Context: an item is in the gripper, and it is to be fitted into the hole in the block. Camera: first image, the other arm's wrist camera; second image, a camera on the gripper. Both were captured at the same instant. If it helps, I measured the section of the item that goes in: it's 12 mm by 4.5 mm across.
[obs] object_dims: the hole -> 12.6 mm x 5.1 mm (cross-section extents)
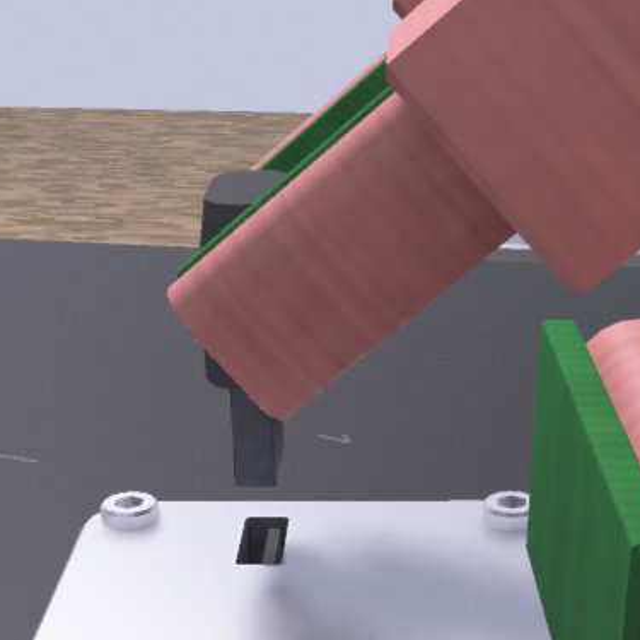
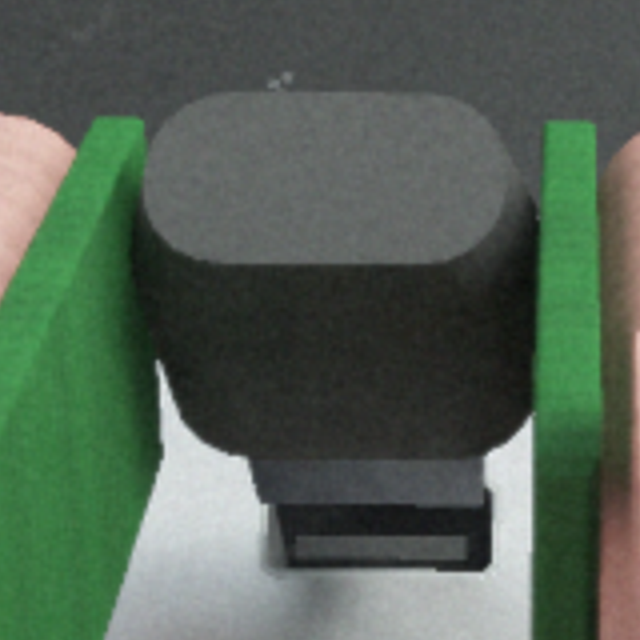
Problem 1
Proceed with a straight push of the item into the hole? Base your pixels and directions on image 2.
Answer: Yes. It's lined up and straight, so guide it straight in.
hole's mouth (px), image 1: [263, 540]
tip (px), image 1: [260, 466]
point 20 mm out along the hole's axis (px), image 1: [255, 372]
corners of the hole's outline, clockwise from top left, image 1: [245, 517], [289, 517], [281, 565], [234, 565]
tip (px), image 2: [373, 466]
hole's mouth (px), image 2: [380, 527]
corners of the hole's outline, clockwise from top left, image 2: [270, 483], [493, 485], [491, 571], [264, 569]
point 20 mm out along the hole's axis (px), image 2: [357, 380]
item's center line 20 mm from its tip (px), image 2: [345, 299]
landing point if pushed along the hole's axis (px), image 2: [382, 527]
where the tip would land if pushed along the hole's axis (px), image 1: [263, 540]

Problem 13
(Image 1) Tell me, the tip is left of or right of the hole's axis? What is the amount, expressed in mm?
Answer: 0.0 mm
